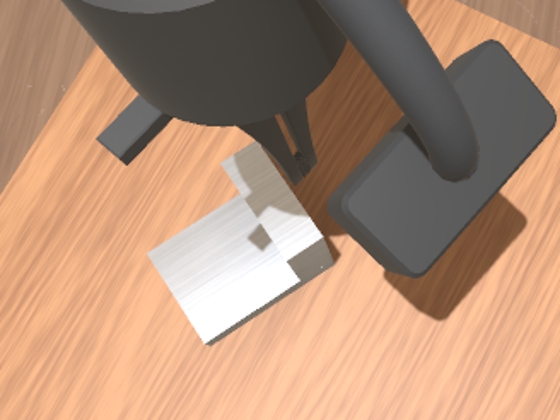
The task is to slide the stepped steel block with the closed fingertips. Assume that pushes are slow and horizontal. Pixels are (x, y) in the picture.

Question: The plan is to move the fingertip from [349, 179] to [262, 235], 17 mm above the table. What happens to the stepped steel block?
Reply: It slides along with almost no turn.
